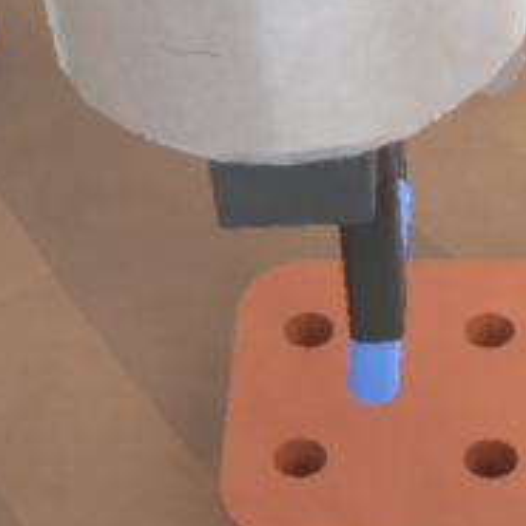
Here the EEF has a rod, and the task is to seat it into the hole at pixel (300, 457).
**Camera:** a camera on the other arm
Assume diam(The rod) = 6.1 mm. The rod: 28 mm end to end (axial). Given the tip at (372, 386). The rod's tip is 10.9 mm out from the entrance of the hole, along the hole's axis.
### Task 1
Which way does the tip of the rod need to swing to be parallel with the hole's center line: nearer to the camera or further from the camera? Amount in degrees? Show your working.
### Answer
Tip at (372, 386)
10 mm back along its center line: (375, 321)
If it were straight, that would be at (370, 322)
The difference has a component of 1.2 px further from the camera
At about 5.67 px/mm, that's 1.2 / 5.67 = 0.2 mm
Its tail end leans asin(0.2 / 10) = 1° that way, so its tip points nearer to the camera
Answer: further, 1 degree
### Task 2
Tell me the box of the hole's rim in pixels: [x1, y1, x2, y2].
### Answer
[272, 438, 327, 477]
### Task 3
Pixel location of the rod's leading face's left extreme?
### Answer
(347, 386)
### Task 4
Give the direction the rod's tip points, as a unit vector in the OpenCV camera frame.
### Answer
[-0.03, 0.62, 0.79]
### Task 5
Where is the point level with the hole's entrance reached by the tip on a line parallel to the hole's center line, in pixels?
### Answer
(373, 450)
